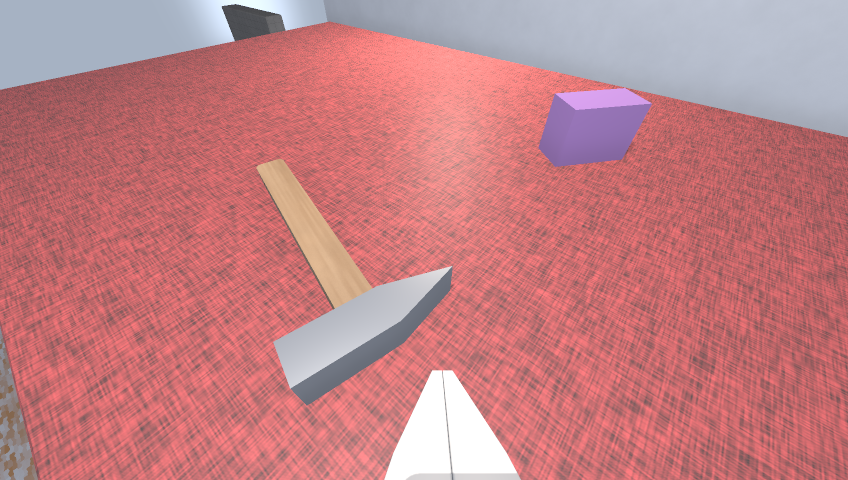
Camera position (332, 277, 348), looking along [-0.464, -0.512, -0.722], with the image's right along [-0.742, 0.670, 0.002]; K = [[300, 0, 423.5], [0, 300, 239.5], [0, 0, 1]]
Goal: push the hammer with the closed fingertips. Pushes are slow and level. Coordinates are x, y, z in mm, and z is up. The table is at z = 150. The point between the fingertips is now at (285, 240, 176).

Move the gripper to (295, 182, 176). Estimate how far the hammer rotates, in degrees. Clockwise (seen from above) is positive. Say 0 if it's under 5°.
0

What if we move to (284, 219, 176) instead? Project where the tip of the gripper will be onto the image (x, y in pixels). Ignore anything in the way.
(417, 350)

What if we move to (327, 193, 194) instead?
(321, 353)

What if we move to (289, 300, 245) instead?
(594, 471)

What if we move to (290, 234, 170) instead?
(426, 380)
